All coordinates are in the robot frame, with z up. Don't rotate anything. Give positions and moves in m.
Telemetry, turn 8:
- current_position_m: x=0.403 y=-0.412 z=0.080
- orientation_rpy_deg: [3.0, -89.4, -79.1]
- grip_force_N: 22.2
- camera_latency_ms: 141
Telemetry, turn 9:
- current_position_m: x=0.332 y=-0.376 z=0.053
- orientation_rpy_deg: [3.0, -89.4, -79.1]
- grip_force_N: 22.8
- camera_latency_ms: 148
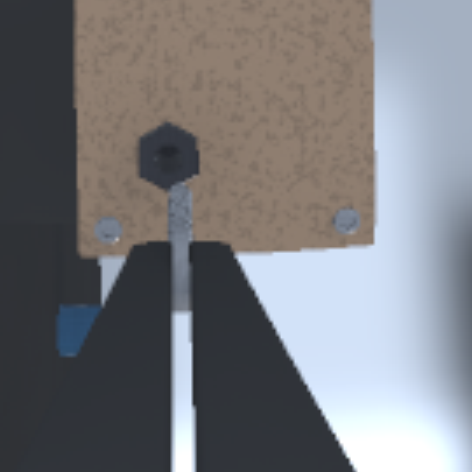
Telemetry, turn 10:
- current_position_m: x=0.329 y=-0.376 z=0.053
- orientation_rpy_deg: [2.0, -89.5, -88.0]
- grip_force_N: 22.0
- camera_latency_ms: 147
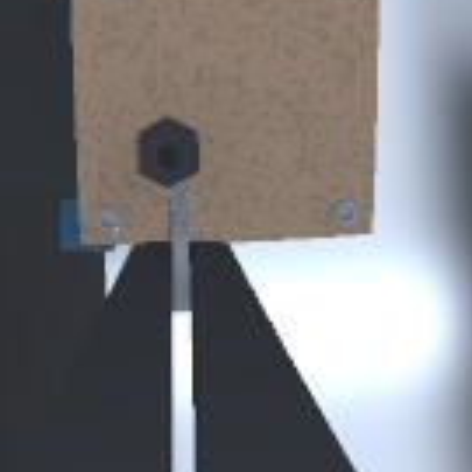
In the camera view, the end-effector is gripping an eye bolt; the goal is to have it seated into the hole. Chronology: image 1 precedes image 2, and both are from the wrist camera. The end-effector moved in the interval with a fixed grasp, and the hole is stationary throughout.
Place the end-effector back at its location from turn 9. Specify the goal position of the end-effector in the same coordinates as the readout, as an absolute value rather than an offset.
x=0.332 y=-0.376 z=0.053
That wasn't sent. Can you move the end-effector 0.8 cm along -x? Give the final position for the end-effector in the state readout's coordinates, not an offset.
x=0.321 y=-0.376 z=0.053
